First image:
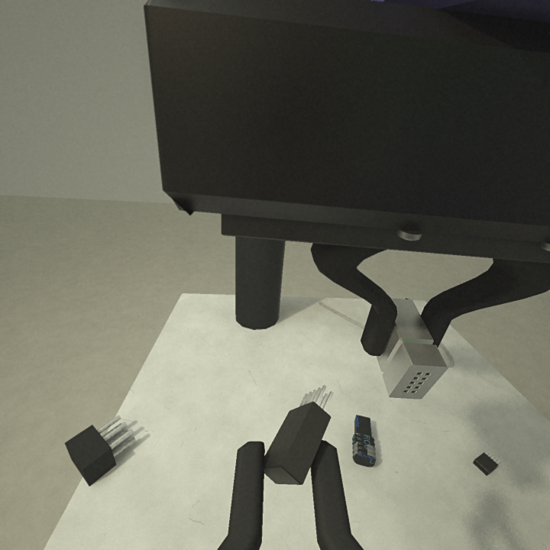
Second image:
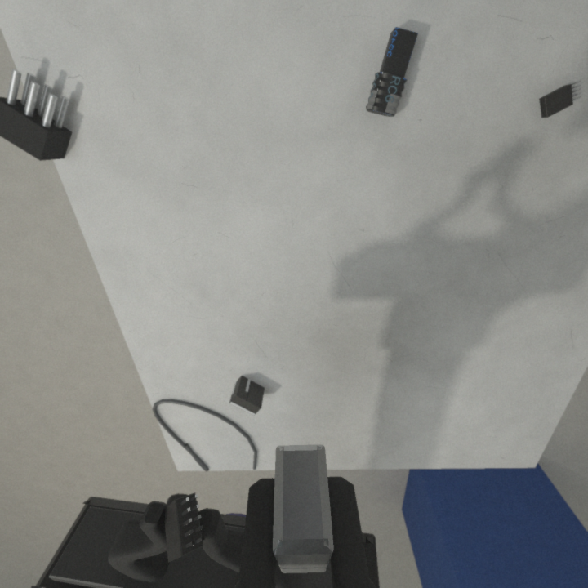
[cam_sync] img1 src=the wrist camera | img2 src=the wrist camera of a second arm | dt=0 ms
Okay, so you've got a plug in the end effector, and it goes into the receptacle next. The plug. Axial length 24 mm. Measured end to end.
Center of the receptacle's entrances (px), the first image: (416, 383)
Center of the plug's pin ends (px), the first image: (318, 393)
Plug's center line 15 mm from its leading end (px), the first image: (295, 441)
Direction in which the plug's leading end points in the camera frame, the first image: [0.51, -0.54, 0.67]
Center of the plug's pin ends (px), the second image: (195, 518)
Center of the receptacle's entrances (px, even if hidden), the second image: (302, 524)
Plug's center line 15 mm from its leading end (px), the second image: (181, 527)
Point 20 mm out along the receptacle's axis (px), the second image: (302, 539)
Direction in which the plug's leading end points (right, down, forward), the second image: [0.47, -0.64, -0.61]
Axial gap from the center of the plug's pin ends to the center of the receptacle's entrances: 4 mm
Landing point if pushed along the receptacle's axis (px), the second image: (191, 515)
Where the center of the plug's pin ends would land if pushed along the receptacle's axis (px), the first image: (317, 381)

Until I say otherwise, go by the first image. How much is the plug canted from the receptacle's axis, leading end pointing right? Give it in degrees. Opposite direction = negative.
28

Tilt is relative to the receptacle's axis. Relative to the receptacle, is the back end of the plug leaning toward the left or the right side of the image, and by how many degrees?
Toward the left side, 28 degrees

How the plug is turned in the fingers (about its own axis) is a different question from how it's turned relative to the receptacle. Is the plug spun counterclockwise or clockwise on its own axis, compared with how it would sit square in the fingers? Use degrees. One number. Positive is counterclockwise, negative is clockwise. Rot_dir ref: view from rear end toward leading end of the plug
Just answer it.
-31

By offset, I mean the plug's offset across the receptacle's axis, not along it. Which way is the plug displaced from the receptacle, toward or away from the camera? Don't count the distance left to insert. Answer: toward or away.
toward

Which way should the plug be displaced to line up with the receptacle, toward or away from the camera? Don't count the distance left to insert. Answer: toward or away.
away

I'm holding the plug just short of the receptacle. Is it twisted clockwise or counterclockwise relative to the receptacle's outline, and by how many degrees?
Clockwise, 23 degrees.

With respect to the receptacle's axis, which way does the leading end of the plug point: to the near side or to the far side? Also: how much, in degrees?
11° to the far side

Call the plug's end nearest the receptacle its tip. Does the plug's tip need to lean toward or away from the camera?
It needs to lean toward the camera.

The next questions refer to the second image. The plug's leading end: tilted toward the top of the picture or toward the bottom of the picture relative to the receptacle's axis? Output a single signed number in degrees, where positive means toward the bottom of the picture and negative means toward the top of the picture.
2
